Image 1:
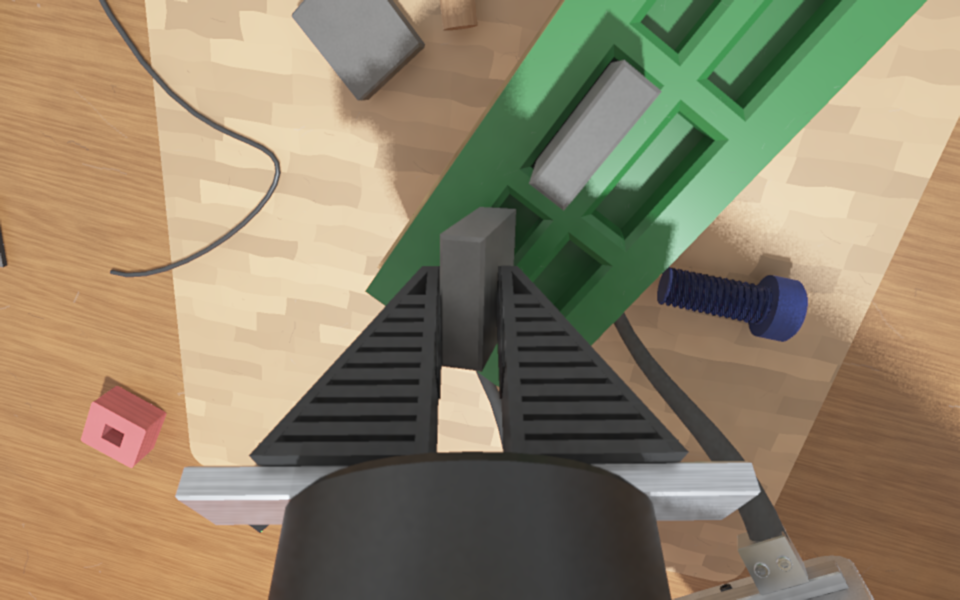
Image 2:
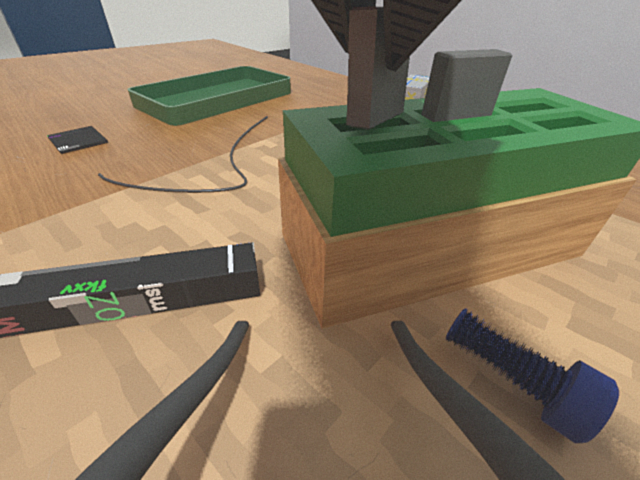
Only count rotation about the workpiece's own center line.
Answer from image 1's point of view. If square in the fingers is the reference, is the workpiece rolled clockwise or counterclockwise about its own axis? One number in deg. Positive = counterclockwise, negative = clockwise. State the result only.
-1
